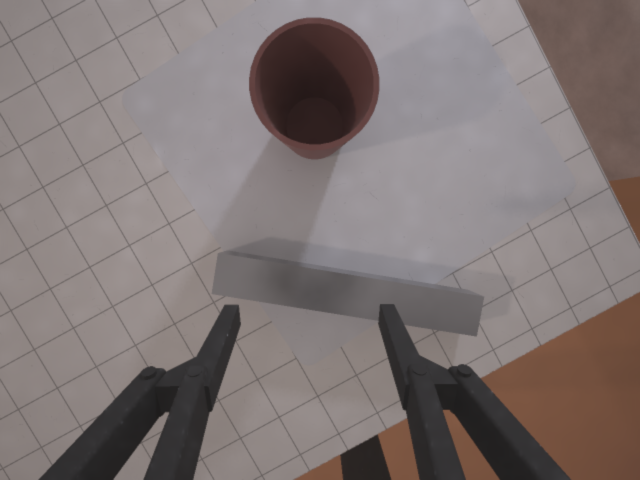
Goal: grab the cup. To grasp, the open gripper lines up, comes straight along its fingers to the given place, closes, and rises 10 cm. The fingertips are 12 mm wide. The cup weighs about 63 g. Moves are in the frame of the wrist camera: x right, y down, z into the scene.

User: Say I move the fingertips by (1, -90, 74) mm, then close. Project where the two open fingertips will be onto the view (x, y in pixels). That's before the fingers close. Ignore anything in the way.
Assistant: (267, 158) and (361, 159)

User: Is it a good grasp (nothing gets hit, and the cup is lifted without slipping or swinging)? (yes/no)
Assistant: no

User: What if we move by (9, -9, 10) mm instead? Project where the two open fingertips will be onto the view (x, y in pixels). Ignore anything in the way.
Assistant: (263, 291) and (393, 291)

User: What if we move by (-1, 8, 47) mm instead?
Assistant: (256, 310) and (363, 310)

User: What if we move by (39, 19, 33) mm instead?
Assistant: (324, 335) and (439, 334)
